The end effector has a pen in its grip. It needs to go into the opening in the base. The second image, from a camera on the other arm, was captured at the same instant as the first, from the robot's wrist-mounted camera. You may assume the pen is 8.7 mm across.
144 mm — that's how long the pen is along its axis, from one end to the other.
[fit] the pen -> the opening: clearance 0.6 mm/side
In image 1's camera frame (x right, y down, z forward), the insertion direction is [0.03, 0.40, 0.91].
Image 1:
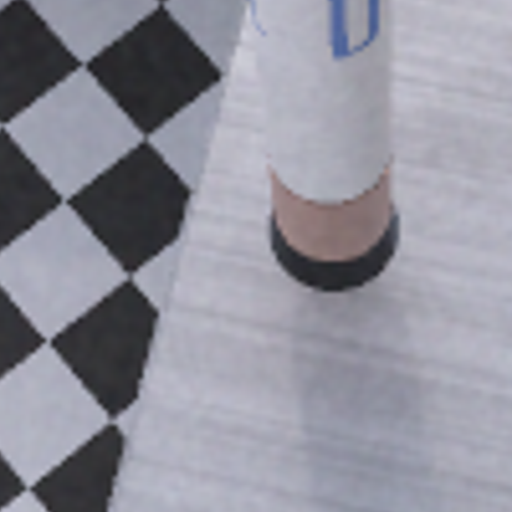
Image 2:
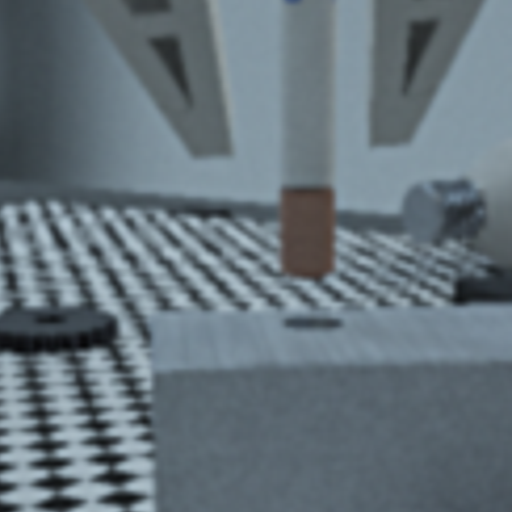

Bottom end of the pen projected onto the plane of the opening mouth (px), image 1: [335, 241]
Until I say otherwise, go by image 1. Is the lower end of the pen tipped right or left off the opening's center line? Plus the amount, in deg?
0°
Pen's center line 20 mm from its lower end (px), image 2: [307, 147]
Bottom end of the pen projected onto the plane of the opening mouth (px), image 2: [307, 323]
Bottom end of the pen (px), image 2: [307, 275]
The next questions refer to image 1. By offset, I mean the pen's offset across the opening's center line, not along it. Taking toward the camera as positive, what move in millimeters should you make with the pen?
-1 mm
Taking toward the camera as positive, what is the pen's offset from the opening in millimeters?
1 mm
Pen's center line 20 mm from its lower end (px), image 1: [327, 115]
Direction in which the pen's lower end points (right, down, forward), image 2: [0.00, 0.97, 0.24]
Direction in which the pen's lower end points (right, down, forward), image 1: [0.03, 0.40, 0.92]
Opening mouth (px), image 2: [312, 323]
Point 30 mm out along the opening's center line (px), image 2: [314, 132]
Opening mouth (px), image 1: [334, 228]
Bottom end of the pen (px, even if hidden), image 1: [333, 208]
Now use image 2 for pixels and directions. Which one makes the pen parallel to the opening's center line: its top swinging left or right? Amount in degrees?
0°
